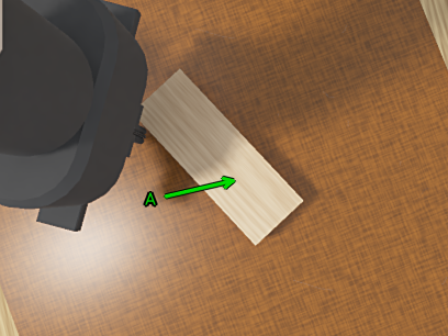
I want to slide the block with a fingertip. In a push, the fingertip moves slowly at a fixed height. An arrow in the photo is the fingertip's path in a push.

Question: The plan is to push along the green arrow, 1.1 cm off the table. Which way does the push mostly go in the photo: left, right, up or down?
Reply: right

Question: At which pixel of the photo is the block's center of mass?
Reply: (220, 158)

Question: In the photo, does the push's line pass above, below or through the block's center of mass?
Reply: Below it

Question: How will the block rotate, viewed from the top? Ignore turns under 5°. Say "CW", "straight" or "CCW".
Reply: CCW
